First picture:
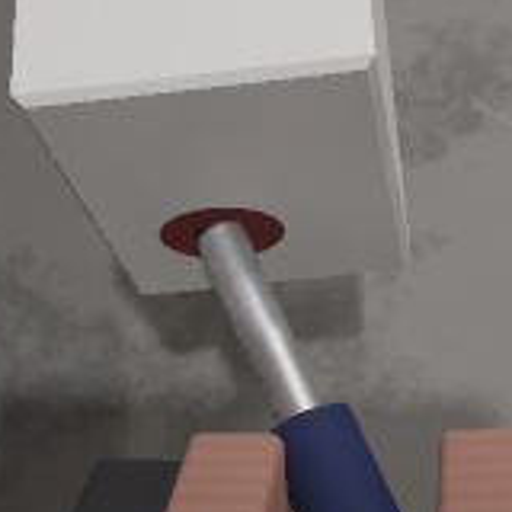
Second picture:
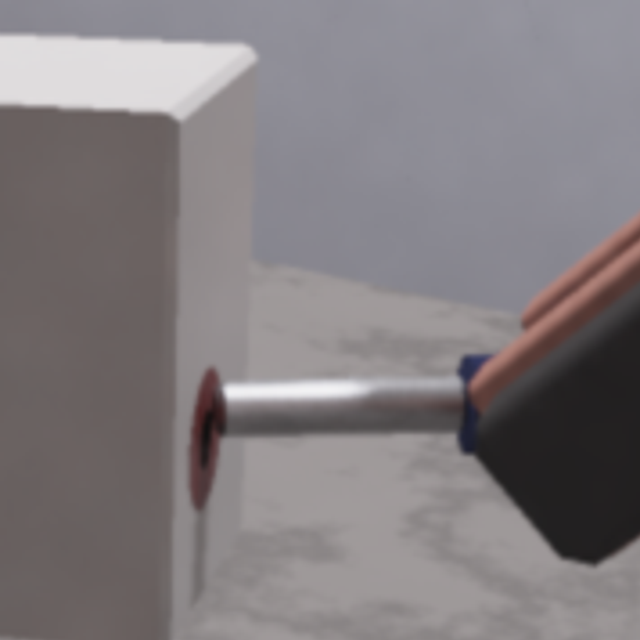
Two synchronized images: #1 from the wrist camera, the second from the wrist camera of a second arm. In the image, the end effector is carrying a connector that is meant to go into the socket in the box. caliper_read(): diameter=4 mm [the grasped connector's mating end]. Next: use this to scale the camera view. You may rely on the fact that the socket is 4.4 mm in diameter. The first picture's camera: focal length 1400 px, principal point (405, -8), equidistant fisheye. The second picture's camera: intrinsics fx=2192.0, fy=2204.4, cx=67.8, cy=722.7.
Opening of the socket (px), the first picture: (222, 233)
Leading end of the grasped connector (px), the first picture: (218, 229)
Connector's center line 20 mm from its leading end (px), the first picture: (317, 449)
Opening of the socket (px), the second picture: (205, 439)
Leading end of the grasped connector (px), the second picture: (214, 409)
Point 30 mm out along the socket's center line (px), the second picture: (634, 478)
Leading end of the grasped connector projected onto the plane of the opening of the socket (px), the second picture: (206, 409)
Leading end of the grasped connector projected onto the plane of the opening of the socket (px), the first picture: (217, 222)
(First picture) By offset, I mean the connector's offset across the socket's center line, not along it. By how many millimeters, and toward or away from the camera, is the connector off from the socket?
2 mm toward the camera.
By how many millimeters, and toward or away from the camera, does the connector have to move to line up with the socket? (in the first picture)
2 mm away from the camera.
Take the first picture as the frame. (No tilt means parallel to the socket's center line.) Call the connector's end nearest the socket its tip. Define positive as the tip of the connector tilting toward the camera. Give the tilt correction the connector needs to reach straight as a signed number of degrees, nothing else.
3
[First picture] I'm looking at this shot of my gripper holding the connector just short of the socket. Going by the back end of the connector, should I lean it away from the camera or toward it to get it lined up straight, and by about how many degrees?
Away from the camera, 3°
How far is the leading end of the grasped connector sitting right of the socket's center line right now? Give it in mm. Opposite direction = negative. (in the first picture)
0
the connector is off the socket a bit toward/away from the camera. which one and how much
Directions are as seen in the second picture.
toward, 1 mm
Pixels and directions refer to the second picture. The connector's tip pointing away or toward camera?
toward
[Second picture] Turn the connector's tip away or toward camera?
away
